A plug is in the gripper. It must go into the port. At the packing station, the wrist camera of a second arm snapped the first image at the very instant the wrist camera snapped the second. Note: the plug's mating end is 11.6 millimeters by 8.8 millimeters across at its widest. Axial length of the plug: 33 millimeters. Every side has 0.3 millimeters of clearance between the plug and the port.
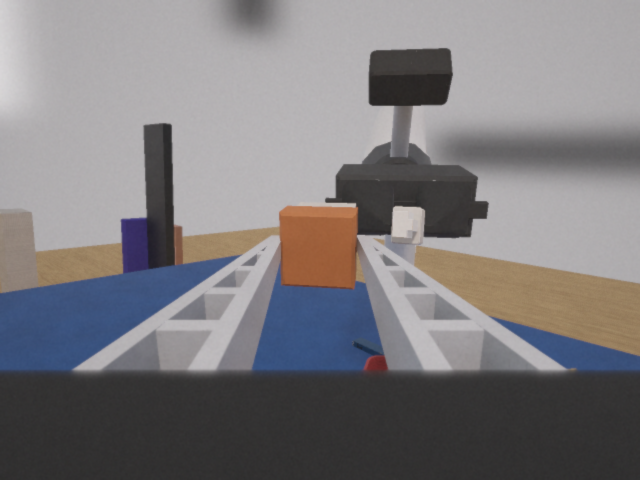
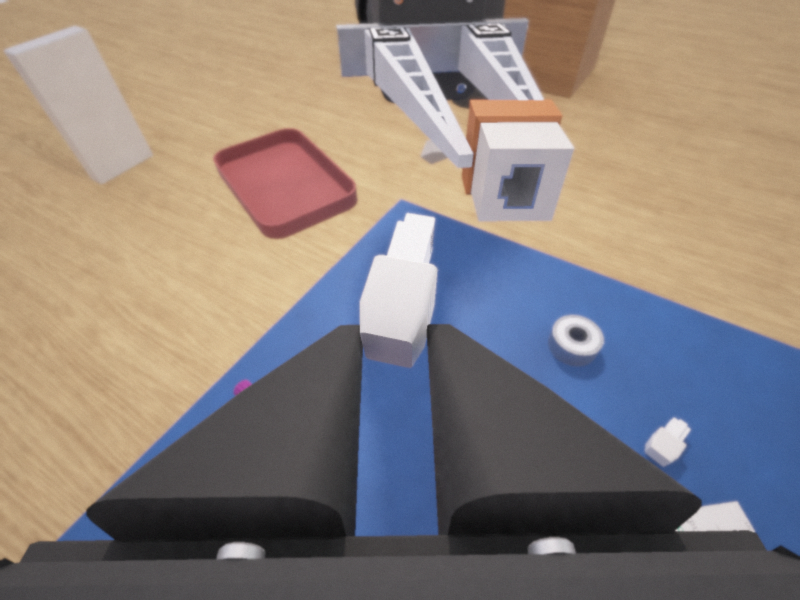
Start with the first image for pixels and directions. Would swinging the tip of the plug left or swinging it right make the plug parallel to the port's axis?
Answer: right

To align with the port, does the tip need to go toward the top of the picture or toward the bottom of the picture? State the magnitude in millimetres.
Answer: up, 1 mm

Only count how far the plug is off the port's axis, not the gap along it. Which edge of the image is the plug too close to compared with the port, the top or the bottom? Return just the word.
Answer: bottom

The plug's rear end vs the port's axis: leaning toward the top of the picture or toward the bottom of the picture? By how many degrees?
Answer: down, 14 deg

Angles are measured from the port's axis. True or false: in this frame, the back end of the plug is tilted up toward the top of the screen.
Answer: False
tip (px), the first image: [400, 224]
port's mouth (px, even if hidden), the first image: [327, 230]
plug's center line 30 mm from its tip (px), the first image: [411, 226]
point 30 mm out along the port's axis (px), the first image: [335, 215]
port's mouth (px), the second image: [523, 187]
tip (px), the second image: [420, 231]
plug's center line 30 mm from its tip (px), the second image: [390, 339]
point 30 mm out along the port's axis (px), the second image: [552, 256]
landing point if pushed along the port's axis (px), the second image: [417, 189]
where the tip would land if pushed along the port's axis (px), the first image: [402, 234]
